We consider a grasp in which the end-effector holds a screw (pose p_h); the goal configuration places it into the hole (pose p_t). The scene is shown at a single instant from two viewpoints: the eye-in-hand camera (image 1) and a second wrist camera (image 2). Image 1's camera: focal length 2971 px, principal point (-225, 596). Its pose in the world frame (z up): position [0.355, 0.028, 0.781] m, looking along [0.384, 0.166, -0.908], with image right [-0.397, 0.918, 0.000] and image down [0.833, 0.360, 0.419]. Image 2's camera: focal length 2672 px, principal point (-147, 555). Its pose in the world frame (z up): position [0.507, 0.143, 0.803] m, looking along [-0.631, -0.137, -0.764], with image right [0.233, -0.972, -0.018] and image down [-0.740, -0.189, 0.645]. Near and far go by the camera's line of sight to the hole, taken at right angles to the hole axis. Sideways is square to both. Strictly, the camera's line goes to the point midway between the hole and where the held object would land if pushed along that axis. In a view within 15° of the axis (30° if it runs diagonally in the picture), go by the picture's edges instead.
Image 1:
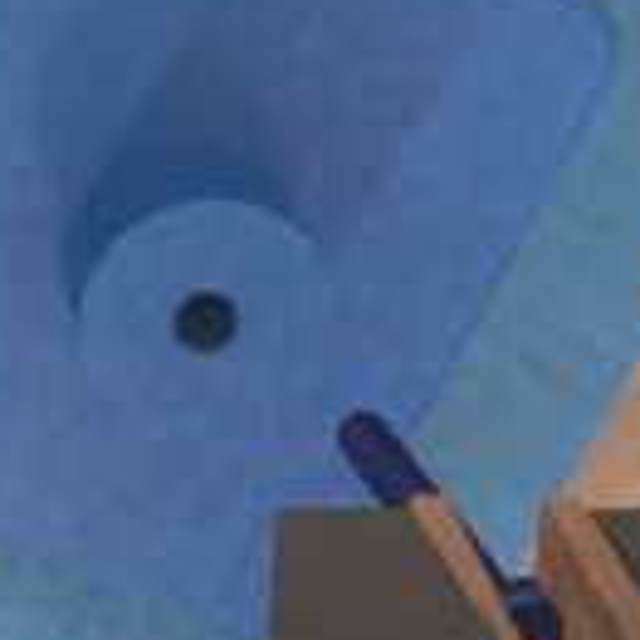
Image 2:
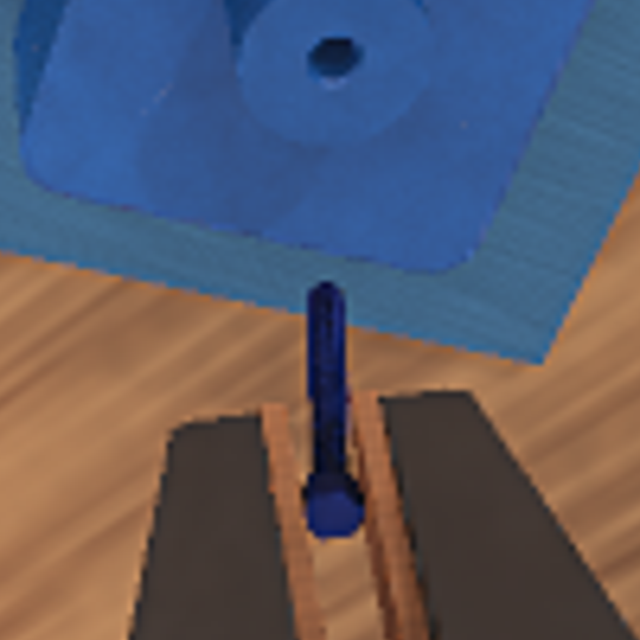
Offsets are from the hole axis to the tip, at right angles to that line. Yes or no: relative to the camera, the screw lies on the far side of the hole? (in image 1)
No
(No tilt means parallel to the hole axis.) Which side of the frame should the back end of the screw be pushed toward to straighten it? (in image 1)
Left
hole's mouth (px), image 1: (207, 324)
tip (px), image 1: (361, 433)
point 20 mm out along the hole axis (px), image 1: (252, 438)
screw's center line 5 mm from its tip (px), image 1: (386, 467)
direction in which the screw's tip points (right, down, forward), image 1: [-0.10, -0.41, 0.90]
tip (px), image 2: (325, 296)
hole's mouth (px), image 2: (335, 61)
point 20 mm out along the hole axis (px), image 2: (365, 186)
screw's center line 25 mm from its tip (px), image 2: (331, 498)
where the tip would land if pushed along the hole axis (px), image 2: (286, 107)
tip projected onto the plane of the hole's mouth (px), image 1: (280, 268)
